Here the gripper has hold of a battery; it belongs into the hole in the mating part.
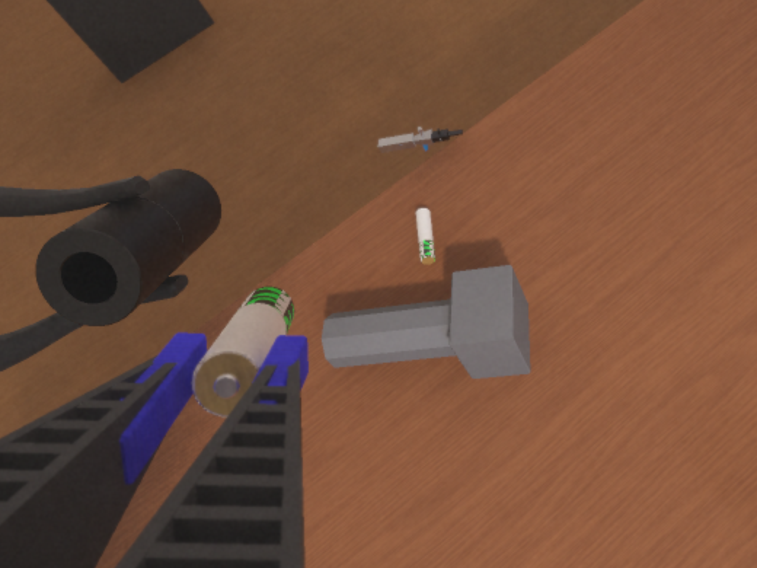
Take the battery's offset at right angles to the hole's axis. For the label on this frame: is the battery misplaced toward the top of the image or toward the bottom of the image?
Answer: Top

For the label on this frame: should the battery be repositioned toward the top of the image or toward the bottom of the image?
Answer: Bottom

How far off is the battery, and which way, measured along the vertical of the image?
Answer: 2.6 mm toward the top

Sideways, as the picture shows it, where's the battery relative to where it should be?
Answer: Too far right

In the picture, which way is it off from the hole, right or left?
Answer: right

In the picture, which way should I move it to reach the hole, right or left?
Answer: left

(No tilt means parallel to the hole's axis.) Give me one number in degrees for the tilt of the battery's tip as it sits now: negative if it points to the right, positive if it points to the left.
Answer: +7°

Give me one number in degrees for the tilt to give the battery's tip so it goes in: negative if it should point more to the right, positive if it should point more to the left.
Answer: -7°

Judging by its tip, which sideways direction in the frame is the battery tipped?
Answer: Left

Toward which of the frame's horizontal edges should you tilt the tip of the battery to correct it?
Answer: Toward the top edge
